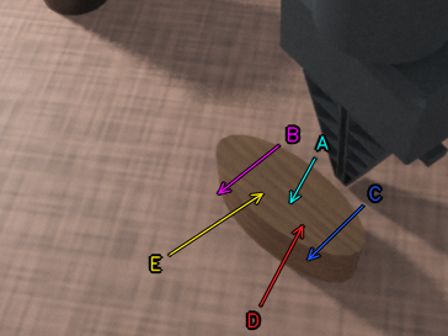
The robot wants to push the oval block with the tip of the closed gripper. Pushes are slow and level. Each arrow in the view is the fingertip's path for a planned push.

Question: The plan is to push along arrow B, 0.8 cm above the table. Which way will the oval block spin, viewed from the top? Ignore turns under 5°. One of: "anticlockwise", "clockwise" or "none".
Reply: anticlockwise
